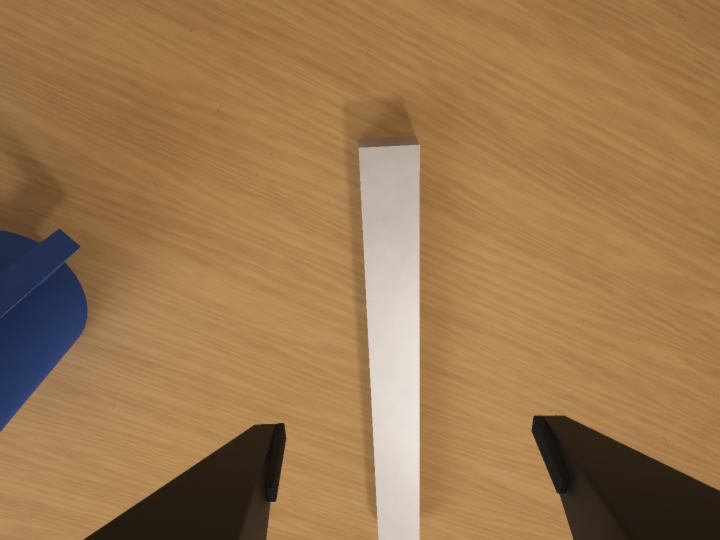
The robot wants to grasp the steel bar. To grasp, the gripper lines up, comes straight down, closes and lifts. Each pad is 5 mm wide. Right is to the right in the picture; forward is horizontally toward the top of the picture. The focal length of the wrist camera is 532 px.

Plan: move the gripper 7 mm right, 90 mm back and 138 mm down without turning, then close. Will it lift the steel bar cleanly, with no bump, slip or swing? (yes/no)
yes

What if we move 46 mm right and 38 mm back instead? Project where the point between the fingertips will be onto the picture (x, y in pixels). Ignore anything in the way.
(563, 526)

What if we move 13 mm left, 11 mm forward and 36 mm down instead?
(357, 317)

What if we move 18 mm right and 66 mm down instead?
(441, 298)

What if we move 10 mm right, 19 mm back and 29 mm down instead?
(430, 406)
